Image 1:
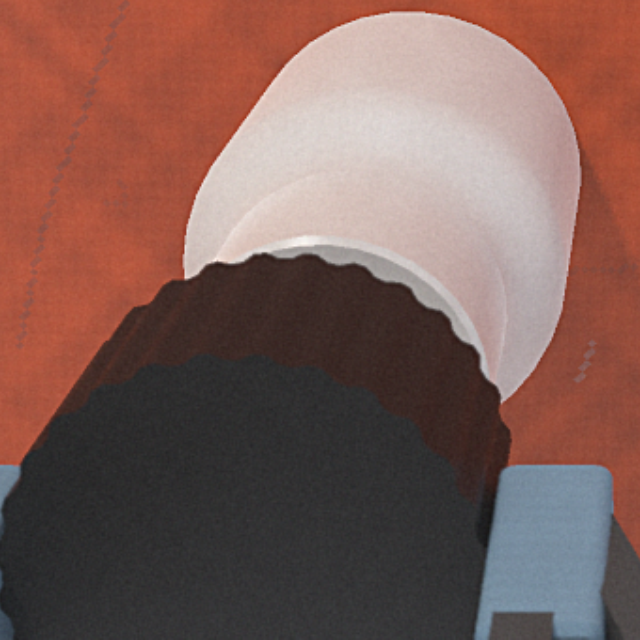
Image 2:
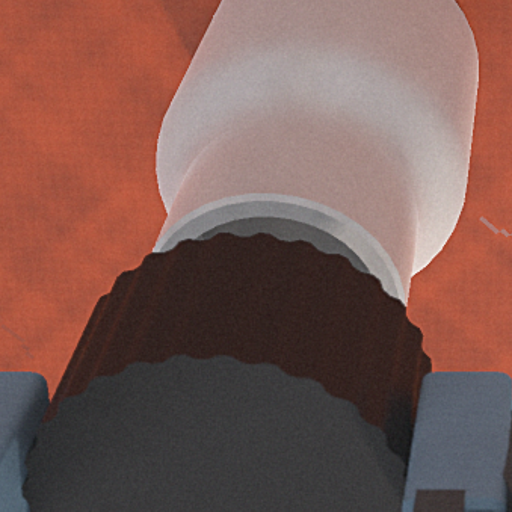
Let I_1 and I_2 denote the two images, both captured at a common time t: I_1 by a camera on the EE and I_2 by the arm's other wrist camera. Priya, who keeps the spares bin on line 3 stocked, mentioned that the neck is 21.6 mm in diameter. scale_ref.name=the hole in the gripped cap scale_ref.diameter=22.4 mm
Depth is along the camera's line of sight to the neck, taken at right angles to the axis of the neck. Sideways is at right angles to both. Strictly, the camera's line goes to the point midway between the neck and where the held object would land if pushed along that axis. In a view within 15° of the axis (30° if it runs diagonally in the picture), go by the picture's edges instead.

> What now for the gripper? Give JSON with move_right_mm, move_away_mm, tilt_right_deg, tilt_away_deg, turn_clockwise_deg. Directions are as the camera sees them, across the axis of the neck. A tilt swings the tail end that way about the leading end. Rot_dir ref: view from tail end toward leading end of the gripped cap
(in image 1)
{"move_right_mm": 0.3, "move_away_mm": -0.1, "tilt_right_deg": 0, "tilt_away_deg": 0, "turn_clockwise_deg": 0}
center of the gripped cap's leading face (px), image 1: [294, 455]
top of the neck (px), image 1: [326, 390]
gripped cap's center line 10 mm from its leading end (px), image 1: [257, 546]
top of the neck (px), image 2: [273, 306]
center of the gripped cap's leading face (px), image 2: [258, 376]
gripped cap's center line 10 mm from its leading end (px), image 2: [230, 473]
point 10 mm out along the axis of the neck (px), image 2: [249, 390]
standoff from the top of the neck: 8.4 mm
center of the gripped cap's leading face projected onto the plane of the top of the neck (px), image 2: [278, 306]
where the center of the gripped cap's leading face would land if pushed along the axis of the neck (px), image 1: [320, 390]
